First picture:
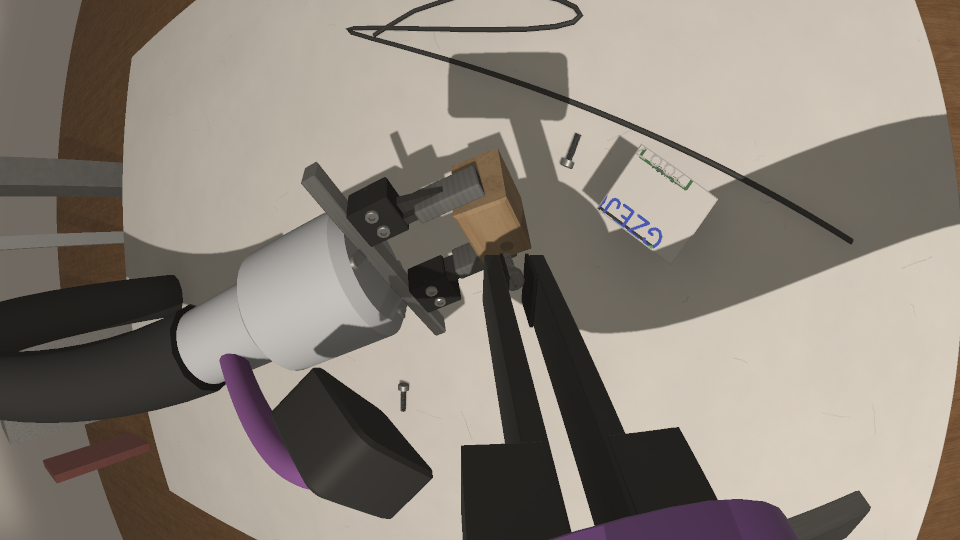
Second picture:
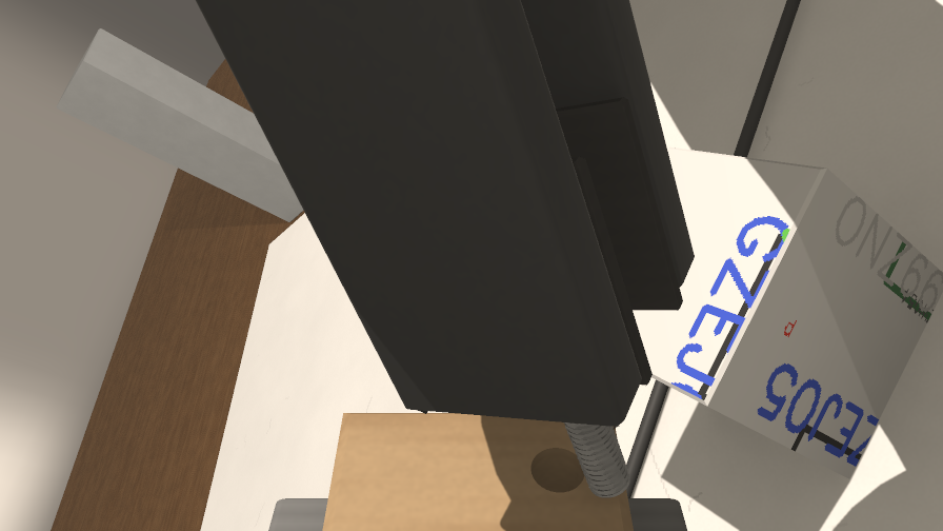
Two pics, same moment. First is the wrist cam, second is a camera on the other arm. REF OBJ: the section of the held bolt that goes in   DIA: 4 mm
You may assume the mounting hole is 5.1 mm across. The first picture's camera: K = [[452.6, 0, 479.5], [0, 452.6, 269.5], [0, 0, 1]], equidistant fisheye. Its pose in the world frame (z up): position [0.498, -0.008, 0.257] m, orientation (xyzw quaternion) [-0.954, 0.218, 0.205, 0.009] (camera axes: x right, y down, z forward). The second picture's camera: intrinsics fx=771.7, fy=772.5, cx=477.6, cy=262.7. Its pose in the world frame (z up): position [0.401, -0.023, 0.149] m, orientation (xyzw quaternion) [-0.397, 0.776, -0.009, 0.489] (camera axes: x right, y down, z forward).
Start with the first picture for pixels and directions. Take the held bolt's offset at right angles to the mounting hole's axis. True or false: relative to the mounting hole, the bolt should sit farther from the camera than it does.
False

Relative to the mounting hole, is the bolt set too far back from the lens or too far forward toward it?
Too far back from the lens, 5.0 mm.

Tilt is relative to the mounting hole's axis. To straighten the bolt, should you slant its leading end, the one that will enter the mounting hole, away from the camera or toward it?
toward

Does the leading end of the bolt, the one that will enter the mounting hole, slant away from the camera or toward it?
away

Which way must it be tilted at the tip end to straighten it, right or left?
right

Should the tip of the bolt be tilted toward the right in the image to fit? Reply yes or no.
yes

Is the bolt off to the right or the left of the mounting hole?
It's off to the left.

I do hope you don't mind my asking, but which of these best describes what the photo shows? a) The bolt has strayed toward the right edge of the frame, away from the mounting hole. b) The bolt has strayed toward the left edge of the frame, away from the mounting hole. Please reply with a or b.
b
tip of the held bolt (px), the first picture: (506, 257)
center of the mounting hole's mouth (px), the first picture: (506, 246)
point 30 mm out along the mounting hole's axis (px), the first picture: (516, 309)
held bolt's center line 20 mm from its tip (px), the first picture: (513, 281)
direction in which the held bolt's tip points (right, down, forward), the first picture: [-0.07, -0.44, 0.90]
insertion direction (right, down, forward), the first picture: [-0.07, -0.74, 0.67]
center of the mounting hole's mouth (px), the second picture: (557, 469)
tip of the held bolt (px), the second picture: (610, 482)
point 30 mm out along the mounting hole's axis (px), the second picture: (584, 209)
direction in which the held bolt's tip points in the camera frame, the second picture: [0.34, 0.82, 0.45]
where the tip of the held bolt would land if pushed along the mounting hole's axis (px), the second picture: (609, 487)
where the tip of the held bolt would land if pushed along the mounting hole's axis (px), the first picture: (506, 255)
